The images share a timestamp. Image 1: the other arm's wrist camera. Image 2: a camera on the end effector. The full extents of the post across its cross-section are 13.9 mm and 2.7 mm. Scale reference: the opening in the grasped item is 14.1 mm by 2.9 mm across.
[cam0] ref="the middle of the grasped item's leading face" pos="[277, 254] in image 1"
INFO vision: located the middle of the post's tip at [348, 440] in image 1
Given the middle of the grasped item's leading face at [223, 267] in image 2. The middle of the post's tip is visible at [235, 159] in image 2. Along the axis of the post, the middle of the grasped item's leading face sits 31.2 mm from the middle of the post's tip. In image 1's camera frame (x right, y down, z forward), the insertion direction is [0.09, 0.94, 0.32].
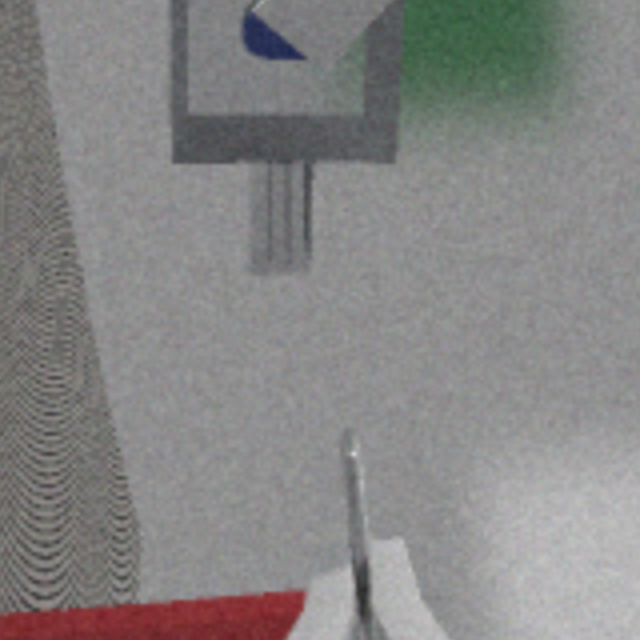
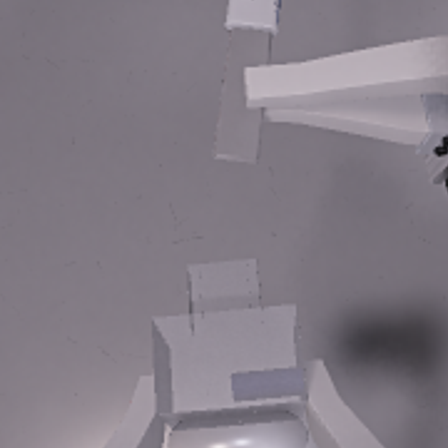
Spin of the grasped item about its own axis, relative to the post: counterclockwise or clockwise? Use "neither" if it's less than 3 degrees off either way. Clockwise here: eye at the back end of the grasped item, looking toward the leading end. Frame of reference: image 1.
counterclockwise
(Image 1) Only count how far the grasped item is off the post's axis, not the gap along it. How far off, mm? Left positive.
8 mm
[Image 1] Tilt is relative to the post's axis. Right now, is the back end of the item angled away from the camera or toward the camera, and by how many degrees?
Toward the camera, 11 degrees
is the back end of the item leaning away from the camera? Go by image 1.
no
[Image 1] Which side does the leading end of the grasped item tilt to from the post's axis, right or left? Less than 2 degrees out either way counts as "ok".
left
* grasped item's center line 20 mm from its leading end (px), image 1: [279, 127]
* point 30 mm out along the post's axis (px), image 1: [328, 256]
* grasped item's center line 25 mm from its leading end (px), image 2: [229, 349]
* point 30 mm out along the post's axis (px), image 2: [224, 255]
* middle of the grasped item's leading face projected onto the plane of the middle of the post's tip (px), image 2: [234, 170]
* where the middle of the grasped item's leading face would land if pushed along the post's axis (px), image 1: [301, 444]
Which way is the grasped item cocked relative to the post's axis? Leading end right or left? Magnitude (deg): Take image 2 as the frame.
10 degrees left
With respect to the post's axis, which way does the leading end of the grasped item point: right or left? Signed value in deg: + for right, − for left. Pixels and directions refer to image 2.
-10
